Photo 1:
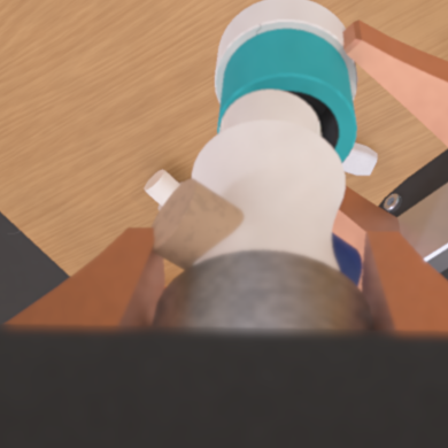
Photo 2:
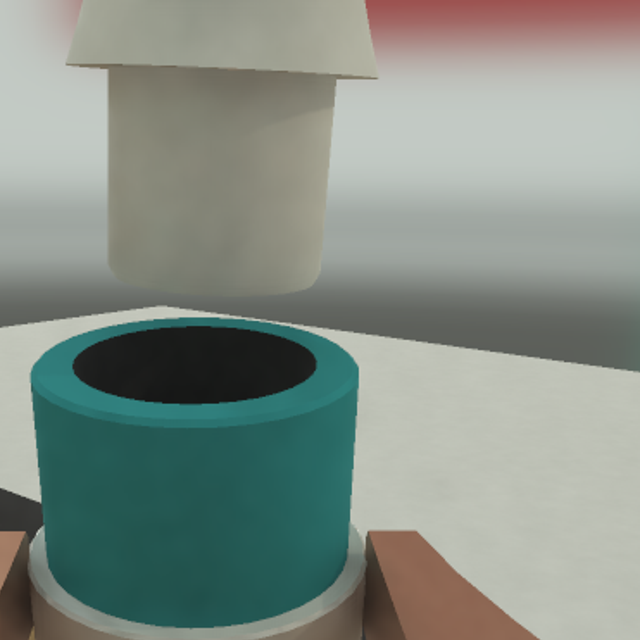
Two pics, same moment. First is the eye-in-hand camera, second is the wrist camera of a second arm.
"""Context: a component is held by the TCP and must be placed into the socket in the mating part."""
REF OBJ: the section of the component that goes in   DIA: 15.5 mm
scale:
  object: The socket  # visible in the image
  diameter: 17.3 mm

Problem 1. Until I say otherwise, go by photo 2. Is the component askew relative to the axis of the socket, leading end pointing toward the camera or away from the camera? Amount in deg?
toward, 3°
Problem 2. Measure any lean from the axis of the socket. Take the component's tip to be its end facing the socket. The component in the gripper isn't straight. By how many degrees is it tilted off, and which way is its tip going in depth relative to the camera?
3°, tip toward the camera
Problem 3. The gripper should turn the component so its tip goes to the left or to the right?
So the tip goes to the right.
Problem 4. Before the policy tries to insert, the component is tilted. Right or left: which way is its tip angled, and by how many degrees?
Left, 3 degrees
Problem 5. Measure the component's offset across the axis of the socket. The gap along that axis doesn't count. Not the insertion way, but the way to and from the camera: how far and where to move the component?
4.8 mm closer to the camera
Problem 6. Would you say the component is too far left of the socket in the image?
No
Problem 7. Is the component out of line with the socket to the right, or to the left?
right
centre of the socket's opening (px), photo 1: (287,134)
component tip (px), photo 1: (270,131)
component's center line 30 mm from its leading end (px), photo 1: (265,269)
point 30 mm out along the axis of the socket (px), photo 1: (290,274)
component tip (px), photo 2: (213,276)
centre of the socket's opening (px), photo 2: (194,360)
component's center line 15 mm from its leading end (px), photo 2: (223,52)
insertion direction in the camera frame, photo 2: [0.01, 0.90, 0.43]
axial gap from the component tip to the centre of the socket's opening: 4.9 mm
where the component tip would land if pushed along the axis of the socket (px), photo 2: (214,340)
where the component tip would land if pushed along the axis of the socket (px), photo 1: (270,113)
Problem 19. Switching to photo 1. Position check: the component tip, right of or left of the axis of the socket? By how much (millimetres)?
left, 2.7 mm
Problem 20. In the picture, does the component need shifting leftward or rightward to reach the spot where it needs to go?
It needs shifting rightward.
